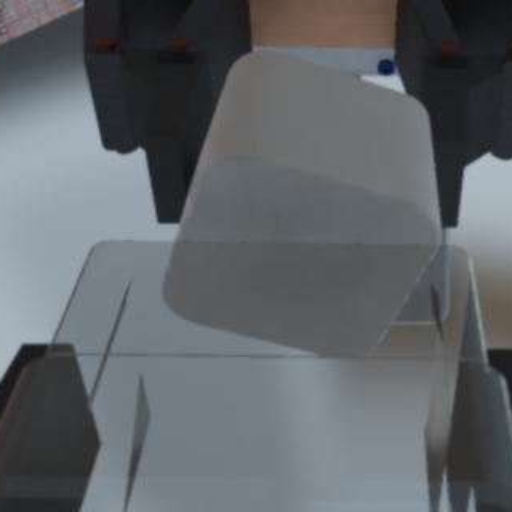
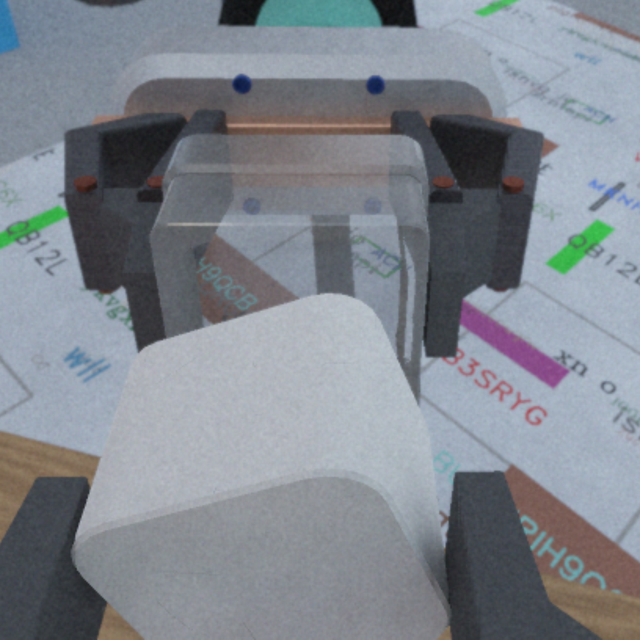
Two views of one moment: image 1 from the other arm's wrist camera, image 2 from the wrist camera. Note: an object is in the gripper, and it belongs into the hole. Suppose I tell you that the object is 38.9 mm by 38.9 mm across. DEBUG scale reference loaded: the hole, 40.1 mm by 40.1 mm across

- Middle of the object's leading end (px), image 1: (297, 269)
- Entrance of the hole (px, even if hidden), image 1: (286, 365)
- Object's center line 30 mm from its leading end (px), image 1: (309, 154)
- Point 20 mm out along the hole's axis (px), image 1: (297, 260)
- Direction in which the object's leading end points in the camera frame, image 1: [0.00, 0.57, -0.82]
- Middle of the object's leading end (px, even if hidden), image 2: (286, 406)
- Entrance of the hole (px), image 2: (295, 333)
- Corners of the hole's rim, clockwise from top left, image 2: (169, 241), (410, 240), (401, 411), (195, 413)
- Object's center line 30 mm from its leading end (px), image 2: (272, 586)
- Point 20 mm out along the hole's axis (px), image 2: (288, 415)
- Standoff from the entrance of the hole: 21 mm
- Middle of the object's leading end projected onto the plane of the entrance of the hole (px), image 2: (293, 322)
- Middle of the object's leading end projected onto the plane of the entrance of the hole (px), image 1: (286, 378)
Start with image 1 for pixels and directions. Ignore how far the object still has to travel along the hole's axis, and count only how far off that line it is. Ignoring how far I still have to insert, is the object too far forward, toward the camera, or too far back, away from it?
It's too far back.
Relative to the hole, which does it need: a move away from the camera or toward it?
toward
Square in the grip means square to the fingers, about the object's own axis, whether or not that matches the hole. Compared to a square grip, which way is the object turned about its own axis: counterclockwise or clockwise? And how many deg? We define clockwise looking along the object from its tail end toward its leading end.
Counterclockwise, 20.2°
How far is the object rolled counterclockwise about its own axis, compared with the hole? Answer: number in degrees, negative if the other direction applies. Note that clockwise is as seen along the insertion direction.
20.2
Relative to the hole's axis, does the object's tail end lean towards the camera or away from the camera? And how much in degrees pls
Towards, 1.0°
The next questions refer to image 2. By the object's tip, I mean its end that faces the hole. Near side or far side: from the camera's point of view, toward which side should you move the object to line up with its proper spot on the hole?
Far side
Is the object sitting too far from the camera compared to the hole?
No
